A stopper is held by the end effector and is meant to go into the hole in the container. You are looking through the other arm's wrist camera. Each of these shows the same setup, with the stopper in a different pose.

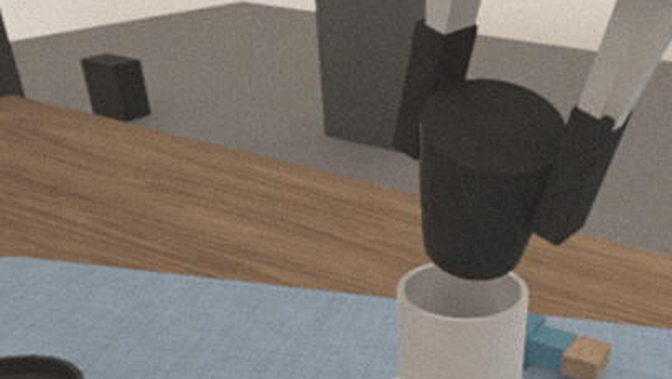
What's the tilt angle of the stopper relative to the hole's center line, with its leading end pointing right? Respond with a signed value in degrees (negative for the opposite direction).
-6
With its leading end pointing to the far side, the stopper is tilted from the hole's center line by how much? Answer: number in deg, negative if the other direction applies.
21
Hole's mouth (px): (462, 288)

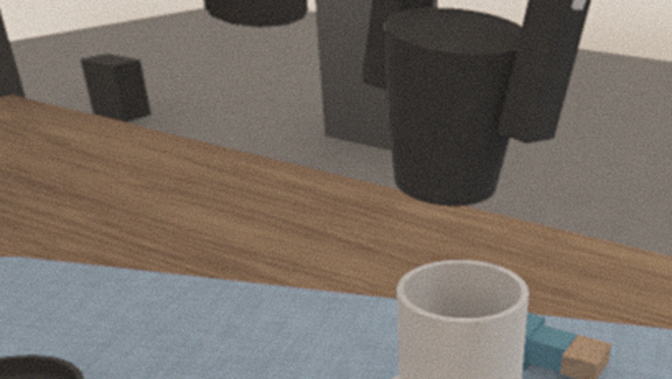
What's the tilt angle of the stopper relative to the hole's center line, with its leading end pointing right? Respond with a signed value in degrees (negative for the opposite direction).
-4
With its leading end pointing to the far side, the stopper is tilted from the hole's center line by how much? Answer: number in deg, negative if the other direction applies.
6
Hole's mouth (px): (462, 288)

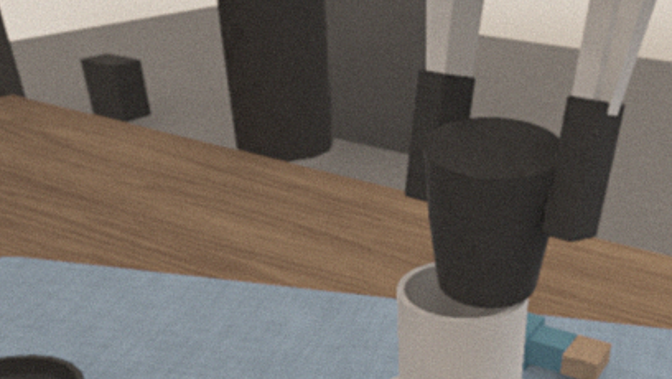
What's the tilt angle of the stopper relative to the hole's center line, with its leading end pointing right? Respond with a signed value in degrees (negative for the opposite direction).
0
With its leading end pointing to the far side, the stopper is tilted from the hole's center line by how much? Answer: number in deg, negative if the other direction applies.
7
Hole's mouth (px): (462, 288)

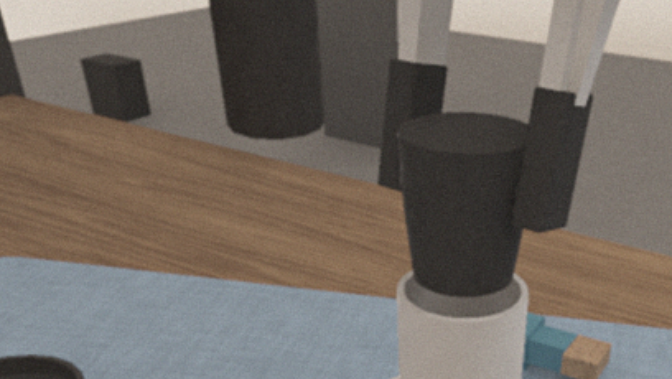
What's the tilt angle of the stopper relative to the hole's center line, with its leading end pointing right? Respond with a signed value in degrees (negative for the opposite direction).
0
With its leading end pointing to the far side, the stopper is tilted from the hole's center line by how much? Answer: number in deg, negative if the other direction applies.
0
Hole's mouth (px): (462, 288)

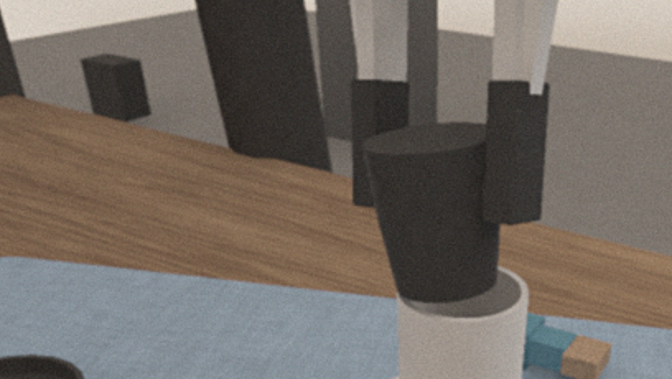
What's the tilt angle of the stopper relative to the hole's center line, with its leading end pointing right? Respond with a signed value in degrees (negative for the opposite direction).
7
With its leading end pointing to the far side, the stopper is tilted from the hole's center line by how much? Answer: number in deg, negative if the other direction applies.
-5
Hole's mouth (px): (462, 288)

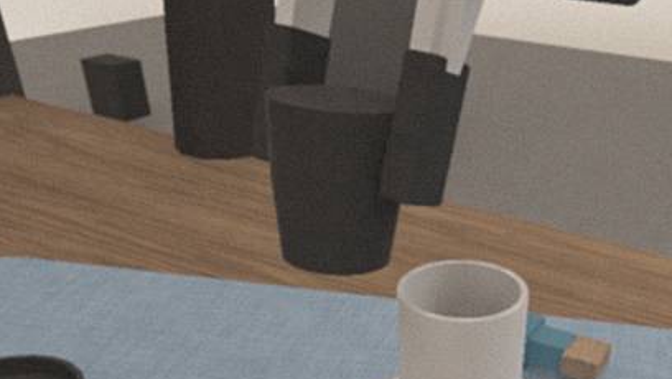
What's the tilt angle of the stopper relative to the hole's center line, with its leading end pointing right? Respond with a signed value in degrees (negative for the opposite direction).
-5
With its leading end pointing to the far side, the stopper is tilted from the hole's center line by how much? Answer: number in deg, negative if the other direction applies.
-5
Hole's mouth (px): (462, 288)

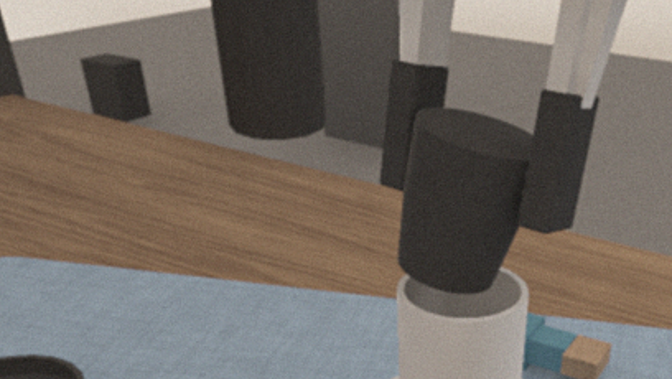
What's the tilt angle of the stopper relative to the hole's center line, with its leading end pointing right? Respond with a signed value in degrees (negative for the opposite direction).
-13
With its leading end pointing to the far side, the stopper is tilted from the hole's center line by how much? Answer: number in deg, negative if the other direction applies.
0
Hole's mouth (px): (462, 288)

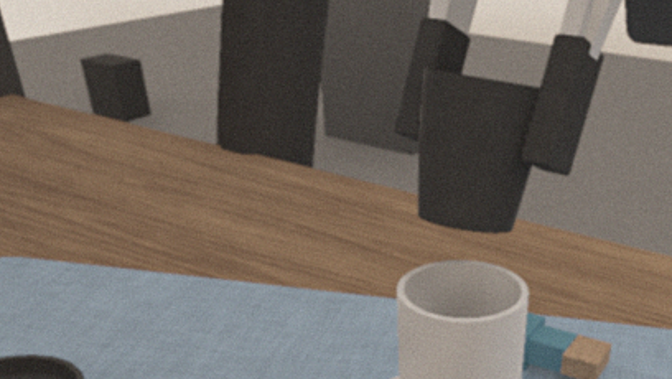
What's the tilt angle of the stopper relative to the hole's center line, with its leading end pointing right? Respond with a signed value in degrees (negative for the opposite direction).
-7
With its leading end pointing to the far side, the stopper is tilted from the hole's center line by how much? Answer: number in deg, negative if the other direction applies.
-13
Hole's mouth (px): (462, 288)
